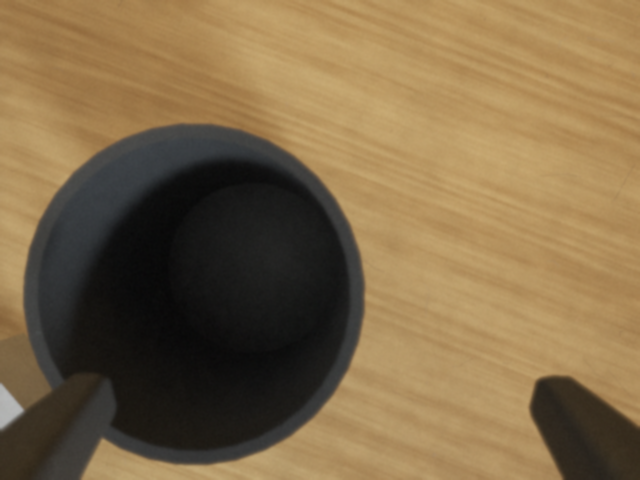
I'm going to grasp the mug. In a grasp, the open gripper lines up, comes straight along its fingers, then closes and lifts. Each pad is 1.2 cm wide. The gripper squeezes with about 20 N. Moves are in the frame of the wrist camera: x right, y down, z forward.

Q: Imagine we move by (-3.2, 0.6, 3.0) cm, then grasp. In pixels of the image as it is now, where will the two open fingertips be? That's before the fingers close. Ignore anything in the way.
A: (45, 377) and (358, 378)

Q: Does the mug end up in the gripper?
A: Yes.
